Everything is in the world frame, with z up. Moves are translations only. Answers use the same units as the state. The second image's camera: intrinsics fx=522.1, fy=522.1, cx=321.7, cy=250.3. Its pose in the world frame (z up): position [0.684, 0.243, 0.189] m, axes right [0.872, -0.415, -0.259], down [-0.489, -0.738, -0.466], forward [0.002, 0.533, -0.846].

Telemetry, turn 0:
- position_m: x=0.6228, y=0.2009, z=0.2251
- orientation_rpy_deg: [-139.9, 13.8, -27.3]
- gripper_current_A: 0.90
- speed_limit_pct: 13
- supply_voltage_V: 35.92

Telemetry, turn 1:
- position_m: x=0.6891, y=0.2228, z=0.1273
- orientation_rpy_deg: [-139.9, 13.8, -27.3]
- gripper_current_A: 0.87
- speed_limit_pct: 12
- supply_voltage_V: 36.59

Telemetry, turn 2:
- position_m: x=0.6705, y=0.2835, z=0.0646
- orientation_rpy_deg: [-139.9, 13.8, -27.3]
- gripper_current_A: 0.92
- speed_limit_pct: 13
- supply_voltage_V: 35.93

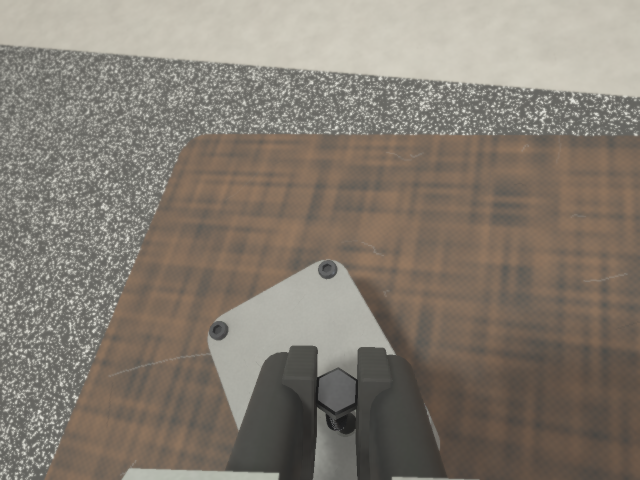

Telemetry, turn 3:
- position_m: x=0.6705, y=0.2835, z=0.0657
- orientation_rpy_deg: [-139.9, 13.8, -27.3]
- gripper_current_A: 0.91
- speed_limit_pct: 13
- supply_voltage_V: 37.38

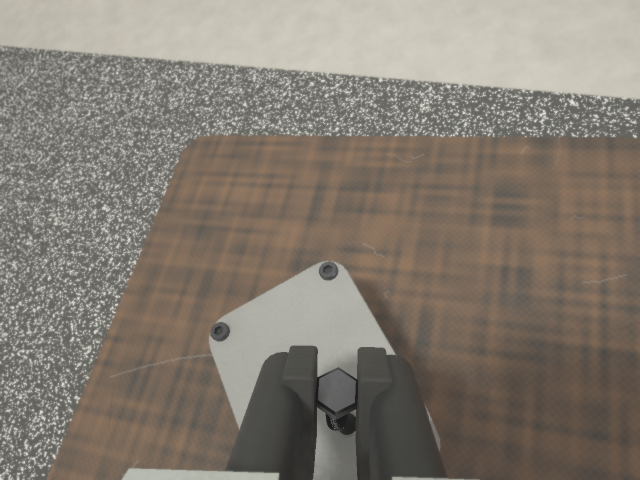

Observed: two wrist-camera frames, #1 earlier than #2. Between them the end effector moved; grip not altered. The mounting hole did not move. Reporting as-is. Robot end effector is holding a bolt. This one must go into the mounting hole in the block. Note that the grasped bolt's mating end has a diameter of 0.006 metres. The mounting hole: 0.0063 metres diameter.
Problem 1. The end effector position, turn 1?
x=0.6891, y=0.2228, z=0.1273
